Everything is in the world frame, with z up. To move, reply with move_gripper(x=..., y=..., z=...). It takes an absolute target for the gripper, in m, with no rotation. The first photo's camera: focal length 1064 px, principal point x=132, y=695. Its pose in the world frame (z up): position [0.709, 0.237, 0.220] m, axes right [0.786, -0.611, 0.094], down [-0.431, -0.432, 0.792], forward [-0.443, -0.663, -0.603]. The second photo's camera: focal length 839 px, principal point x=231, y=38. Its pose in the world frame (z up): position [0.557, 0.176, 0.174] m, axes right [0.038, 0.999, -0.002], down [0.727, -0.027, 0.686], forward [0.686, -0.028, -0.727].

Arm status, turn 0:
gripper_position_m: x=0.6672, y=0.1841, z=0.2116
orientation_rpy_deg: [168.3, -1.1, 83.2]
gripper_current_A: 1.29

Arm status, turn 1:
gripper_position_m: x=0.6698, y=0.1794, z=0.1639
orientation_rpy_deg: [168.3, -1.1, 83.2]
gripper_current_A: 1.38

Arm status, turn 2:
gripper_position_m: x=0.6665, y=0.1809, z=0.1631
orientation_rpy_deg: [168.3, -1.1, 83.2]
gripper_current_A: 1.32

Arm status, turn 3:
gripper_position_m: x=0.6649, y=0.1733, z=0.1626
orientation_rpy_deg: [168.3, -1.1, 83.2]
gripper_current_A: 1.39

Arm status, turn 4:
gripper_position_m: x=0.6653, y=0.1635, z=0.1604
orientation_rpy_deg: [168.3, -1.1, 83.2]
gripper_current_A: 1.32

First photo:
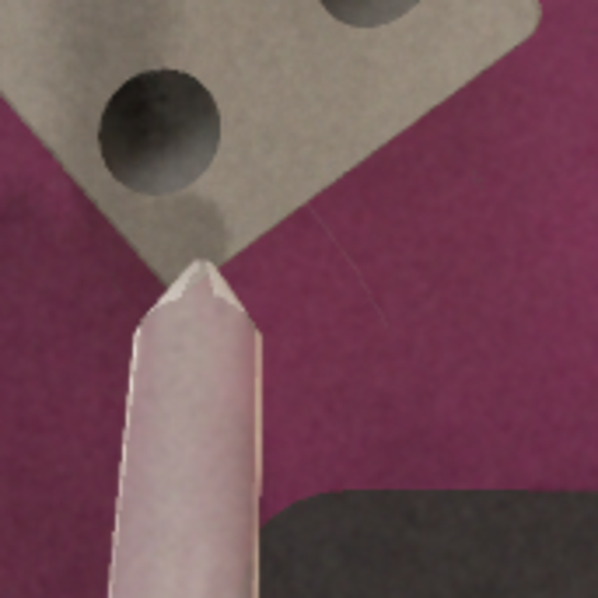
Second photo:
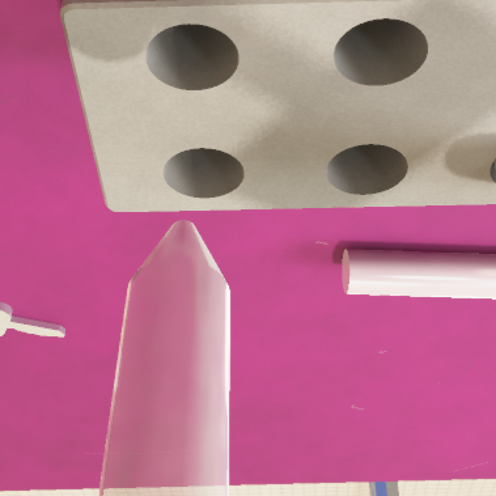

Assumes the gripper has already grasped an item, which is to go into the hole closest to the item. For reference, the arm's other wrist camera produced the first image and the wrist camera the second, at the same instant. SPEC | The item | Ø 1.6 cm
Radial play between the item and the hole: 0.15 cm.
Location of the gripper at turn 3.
x=0.6649, y=0.1733, z=0.1626

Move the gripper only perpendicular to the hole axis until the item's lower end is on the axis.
move_gripper(x=0.6640, y=0.1637, z=0.1604)

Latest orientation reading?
[168.3, -1.1, 83.2]

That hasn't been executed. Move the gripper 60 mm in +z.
move_gripper(x=0.6653, y=0.1635, z=0.2204)
